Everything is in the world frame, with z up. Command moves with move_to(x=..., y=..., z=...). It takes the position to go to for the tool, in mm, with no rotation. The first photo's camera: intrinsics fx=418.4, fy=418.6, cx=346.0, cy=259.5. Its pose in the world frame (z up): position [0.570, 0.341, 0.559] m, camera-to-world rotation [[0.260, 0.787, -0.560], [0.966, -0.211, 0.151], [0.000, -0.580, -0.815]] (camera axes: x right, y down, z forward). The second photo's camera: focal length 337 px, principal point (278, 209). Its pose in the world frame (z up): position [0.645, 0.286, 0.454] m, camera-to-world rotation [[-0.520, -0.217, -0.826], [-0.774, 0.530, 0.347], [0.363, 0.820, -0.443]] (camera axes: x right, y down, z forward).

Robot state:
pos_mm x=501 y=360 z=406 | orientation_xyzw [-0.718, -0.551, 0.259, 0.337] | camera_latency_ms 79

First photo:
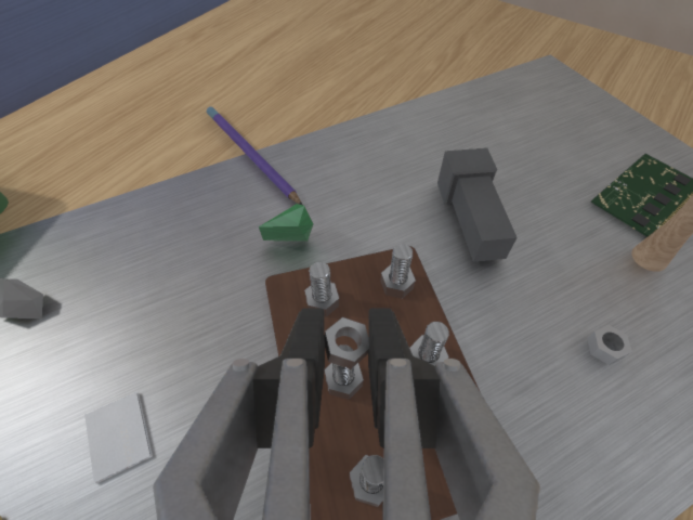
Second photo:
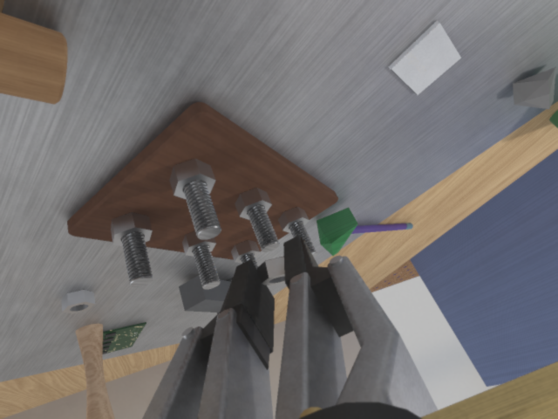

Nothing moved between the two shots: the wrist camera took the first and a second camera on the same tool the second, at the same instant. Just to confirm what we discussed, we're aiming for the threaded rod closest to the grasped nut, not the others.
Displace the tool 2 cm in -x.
move_to(x=481, y=360, z=406)
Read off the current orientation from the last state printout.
[-0.718, -0.551, 0.259, 0.337]
